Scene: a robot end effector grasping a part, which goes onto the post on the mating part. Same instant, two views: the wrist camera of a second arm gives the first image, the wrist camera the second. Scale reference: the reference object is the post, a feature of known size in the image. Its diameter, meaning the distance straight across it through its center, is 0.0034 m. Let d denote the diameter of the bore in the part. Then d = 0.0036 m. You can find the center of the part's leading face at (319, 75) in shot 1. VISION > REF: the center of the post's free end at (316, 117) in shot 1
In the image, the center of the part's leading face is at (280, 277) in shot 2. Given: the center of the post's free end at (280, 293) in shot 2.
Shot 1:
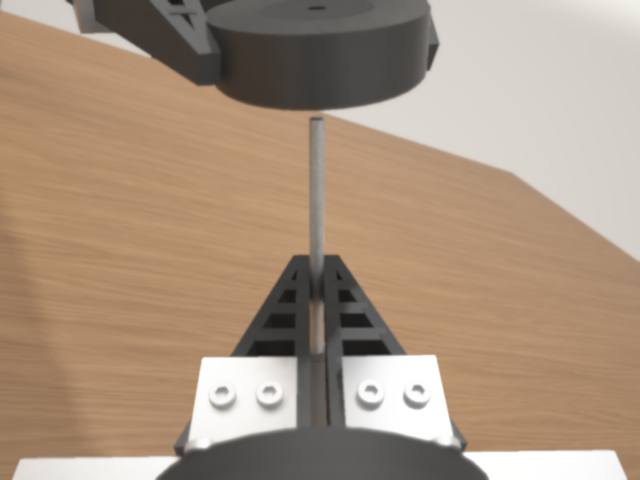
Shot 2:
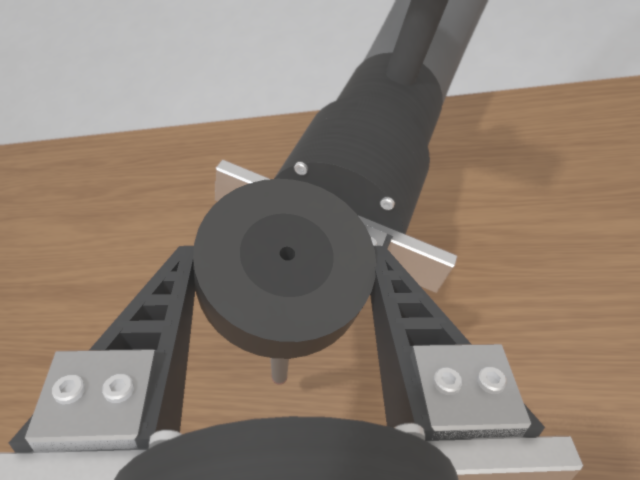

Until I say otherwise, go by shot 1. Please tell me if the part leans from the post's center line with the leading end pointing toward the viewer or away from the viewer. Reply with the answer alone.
Away

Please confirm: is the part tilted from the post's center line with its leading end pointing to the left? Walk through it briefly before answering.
Leading end at (319, 75)
10 mm back along its center line: (317, 23)
If it were straight, that would be at (319, 22)
The difference has a component of 2.4 px to the left
At about 5.21 px/mm, that's 2.4 / 5.21 = 0.5 mm
Its back end leans asin(0.5 / 10) = 3° that way, so its leading end points to the right
Final answer: No

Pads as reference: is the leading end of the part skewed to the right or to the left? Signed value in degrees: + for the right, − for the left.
6

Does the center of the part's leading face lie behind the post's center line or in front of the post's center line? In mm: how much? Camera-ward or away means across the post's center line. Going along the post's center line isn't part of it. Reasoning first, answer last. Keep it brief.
Shot 1: leading end at (319, 75), post at (316, 117)
Shot 2: leading end at (280, 277), post at (280, 293)
Let g be the gap along the axis, d the offset away from shot 1's camera, and s the offset to the right in shot 1
s ≈ 0.5 mm
In shot 1 it looks 8.1 mm out along the axis: 0.98 g + 0.19 d = 8.1
In shot 2 it looks 4.0 mm out along the axis: 0.28 g - 0.87 d + 0.41 s = 4.0
Solving: g = 8.6 mm, d = -1.6 mm
Final answer: In front, 1.6 mm
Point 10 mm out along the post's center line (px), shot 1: (317, 67)
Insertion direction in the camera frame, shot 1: [-0.01, 0.91, 0.41]
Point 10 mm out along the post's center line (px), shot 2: (280, 281)
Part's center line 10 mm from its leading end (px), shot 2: (285, 258)
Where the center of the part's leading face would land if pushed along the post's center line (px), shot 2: (280, 287)
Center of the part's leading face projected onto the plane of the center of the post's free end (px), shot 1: (319, 118)

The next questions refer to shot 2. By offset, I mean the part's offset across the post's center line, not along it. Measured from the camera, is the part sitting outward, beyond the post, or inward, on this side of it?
Outward

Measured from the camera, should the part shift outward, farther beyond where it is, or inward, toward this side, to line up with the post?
Inward
